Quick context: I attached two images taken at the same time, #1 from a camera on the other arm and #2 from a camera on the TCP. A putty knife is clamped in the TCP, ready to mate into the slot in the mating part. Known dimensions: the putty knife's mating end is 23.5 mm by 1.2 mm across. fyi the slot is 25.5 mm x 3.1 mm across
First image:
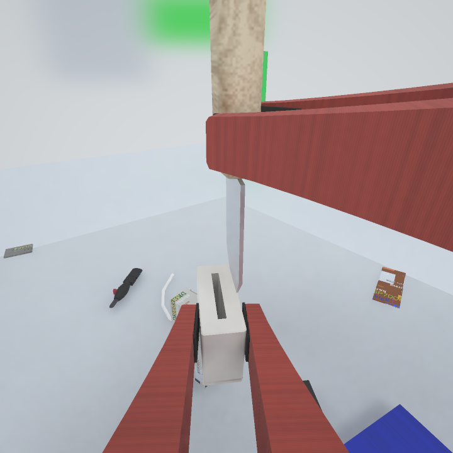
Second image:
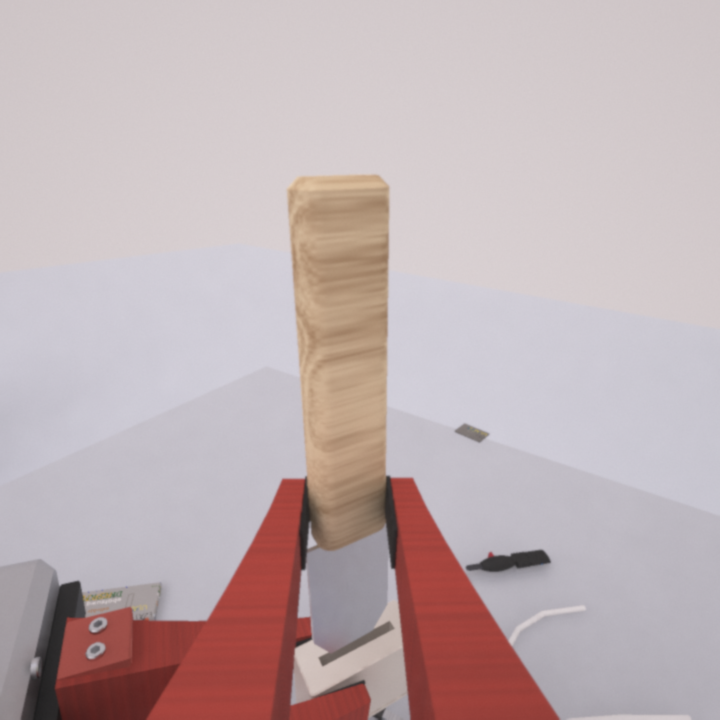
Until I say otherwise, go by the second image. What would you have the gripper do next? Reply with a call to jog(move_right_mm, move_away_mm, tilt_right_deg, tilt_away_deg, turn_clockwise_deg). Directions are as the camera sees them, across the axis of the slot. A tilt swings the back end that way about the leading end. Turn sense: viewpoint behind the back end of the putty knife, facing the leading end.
jog(1.7, 6.6, 2, -1, 1)
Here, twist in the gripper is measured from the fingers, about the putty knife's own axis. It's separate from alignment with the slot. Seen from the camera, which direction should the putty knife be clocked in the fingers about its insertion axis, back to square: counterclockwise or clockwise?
clockwise
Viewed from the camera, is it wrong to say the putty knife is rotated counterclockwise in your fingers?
No
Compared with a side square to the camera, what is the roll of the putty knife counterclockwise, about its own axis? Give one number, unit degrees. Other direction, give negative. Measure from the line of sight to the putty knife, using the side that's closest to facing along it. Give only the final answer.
28
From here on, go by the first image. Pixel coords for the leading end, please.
[233, 279]
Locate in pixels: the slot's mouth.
[218, 293]
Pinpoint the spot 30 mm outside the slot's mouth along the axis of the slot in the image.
[218, 225]
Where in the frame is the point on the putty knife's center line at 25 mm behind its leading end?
[233, 217]
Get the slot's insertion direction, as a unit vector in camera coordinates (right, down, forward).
[-0.02, 0.87, 0.49]
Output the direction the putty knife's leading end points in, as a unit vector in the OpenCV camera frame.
[0.01, 0.86, 0.50]
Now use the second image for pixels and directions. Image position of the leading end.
[351, 640]
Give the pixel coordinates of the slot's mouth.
[357, 642]
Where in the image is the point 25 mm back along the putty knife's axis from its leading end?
[350, 577]
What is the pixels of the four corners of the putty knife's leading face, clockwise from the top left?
[330, 651], [371, 628], [372, 630], [331, 653]
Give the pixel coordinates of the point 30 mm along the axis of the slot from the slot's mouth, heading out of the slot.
[359, 573]
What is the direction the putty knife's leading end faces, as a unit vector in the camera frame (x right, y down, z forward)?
[0.01, 0.92, 0.40]
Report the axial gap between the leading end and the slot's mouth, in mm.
10.5
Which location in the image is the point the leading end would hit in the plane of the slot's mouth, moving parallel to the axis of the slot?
[351, 663]
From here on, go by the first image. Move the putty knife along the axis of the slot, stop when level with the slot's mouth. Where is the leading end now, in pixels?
[232, 301]
